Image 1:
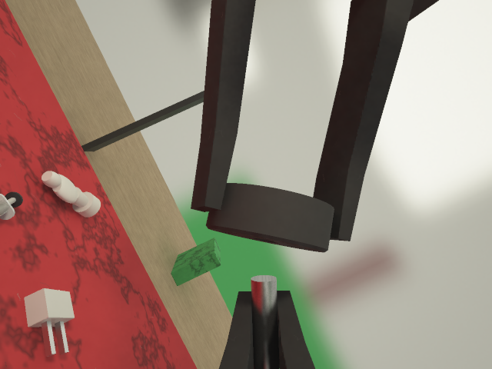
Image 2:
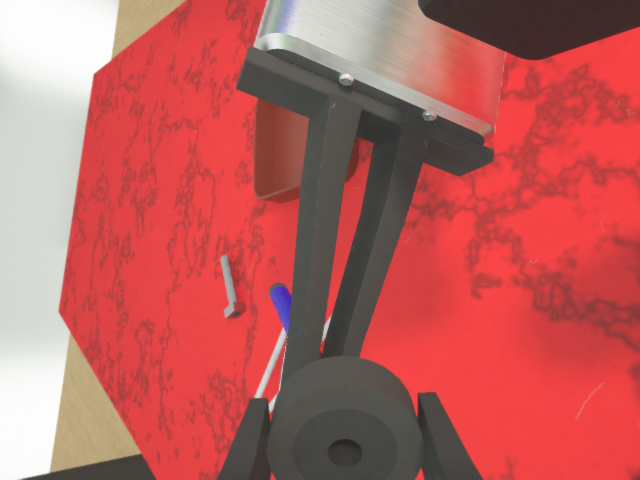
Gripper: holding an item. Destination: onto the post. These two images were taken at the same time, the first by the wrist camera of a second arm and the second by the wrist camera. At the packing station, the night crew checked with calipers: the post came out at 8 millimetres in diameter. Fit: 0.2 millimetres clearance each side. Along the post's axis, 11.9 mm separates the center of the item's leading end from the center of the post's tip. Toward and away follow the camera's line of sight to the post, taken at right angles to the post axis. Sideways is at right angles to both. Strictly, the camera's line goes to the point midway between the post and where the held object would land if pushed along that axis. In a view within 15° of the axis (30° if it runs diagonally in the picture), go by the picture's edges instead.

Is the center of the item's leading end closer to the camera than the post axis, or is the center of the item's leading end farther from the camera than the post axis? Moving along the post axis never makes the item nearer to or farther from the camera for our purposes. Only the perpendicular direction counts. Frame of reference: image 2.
Closer
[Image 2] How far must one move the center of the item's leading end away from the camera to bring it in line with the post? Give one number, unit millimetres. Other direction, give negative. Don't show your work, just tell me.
1.9
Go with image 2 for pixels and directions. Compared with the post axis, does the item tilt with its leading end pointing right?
Yes
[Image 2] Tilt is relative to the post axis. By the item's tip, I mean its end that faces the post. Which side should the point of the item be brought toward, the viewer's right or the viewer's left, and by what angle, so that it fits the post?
The viewer's left, 16°
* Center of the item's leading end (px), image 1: [265, 240]
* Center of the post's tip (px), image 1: [263, 278]
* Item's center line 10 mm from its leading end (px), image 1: [271, 208]
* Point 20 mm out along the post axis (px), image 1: [261, 213]
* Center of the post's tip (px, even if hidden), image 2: [331, 397]
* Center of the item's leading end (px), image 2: [343, 415]
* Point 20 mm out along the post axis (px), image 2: [353, 441]
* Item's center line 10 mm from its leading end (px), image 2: [344, 443]
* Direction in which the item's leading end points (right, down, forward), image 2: [0.02, -0.29, 0.96]
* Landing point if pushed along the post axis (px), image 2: [331, 392]
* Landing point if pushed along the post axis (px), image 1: [266, 279]
